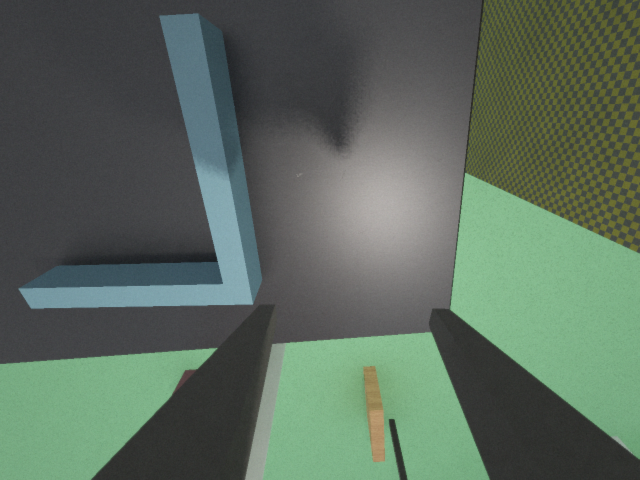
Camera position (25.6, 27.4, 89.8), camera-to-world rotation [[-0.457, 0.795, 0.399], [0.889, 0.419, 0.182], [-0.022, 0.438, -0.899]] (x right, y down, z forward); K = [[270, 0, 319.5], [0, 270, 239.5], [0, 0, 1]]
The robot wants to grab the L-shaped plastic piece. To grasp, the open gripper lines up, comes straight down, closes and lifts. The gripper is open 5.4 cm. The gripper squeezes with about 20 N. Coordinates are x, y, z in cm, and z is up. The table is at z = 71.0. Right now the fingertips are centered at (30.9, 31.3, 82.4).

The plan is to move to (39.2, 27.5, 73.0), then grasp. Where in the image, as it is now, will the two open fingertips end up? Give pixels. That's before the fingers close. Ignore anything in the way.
(208, 285) and (279, 287)

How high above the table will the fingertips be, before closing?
2.0 cm

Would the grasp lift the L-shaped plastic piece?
No.

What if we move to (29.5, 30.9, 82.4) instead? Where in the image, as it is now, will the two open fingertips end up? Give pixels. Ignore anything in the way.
(282, 279) and (447, 283)

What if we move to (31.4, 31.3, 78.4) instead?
(285, 264) and (395, 267)
